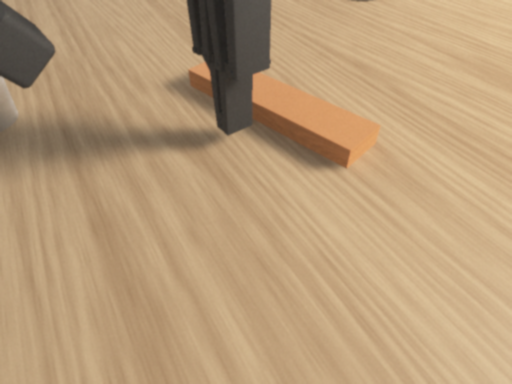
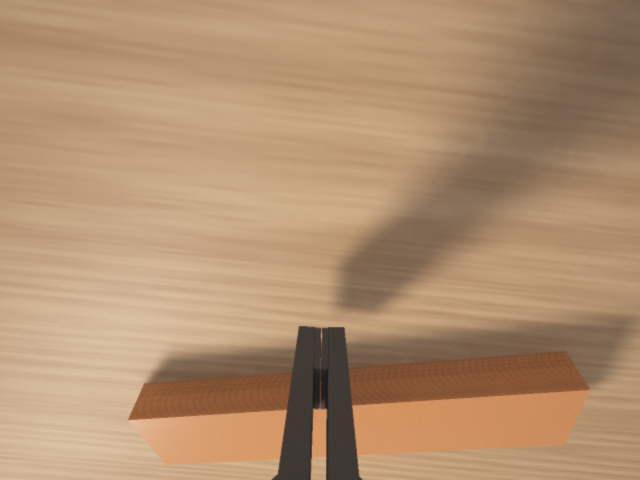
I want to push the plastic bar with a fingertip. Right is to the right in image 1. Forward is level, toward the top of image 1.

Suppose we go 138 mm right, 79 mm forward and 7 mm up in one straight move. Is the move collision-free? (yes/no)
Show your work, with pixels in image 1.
Path of the gripper's tip: (234, 125) to (388, 67)
Height above the table: 13 mm to 20 mm
After 18 mm, a finger hits the plastic bar at (260, 105).
Answer: no
